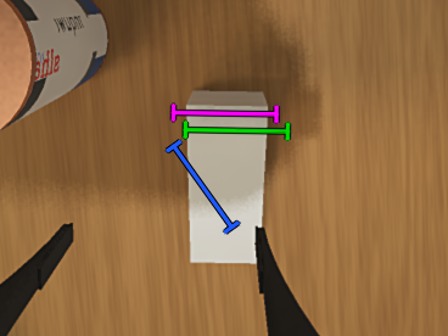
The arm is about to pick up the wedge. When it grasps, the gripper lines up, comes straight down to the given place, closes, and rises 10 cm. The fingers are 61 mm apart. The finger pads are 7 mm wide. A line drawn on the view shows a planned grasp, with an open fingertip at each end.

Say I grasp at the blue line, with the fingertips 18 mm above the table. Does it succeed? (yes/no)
no
